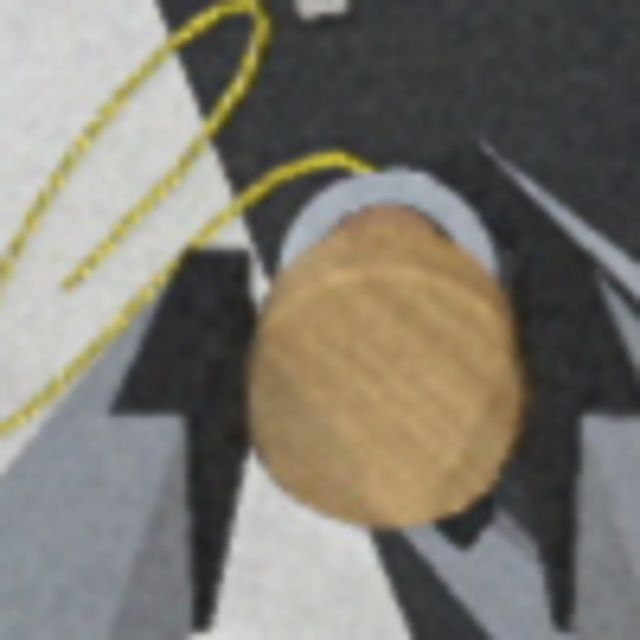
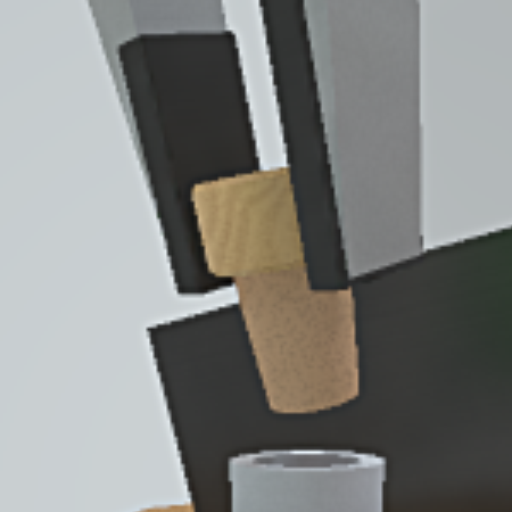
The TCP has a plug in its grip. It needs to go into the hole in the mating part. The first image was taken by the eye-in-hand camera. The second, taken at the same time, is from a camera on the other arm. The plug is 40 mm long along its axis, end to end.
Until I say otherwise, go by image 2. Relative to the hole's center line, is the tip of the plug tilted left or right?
Right

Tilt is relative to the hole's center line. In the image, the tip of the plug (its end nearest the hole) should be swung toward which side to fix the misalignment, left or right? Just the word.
left

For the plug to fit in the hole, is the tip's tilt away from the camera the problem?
Yes

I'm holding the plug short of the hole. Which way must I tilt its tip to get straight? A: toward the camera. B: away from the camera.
A
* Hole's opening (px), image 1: (387, 280)
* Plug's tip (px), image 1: (383, 270)
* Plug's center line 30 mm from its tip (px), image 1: (383, 364)
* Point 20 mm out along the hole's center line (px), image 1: (379, 288)
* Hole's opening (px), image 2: (307, 459)
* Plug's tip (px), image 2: (314, 397)
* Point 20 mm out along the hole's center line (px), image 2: (307, 353)
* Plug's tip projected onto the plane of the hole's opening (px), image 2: (314, 459)
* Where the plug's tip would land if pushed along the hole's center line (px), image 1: (387, 266)
